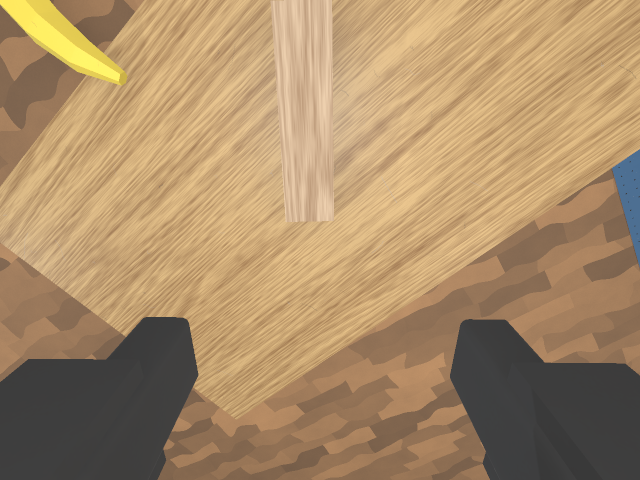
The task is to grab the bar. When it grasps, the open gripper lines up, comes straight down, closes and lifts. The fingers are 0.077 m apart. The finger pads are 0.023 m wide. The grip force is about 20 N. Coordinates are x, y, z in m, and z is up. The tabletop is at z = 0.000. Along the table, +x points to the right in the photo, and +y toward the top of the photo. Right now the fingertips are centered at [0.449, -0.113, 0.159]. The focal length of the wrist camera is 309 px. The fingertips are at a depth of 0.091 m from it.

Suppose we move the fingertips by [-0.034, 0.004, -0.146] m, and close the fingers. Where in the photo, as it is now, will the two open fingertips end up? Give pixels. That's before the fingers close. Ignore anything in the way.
[224, 205] and [329, 206]

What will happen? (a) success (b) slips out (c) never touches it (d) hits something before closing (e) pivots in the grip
d

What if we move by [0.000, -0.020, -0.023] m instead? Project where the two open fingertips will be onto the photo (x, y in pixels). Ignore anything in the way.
[224, 348] and [422, 349]

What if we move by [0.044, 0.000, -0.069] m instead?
[335, 254] and [488, 254]

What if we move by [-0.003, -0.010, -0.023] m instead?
[214, 327] and [418, 329]

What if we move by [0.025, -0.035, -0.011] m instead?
[287, 405] and [497, 406]
